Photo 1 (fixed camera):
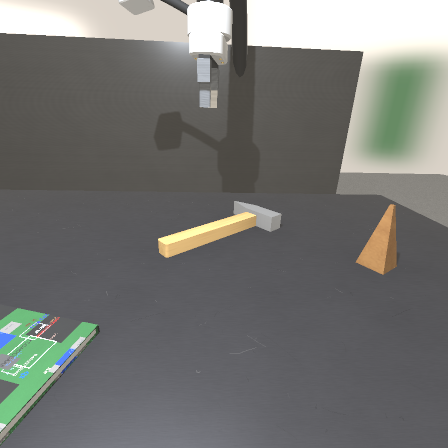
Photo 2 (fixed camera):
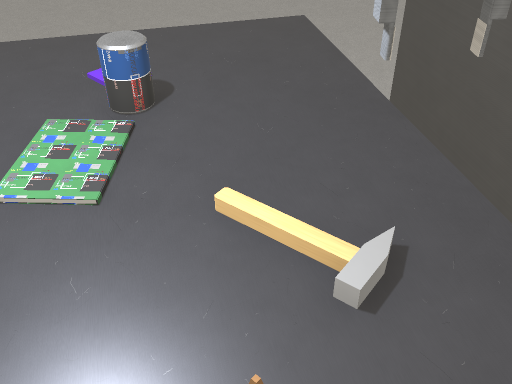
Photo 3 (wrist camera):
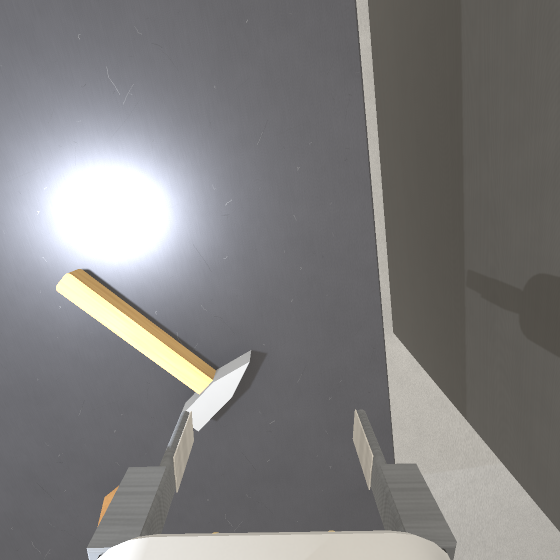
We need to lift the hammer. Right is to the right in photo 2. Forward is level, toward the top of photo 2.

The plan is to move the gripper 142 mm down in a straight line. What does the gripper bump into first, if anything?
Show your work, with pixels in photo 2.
Path of the gripper's tip: (431, 55) to (406, 175)
Height above the table: 194 mm to 53 mm
Nothing is in the way.
Answer: Nothing
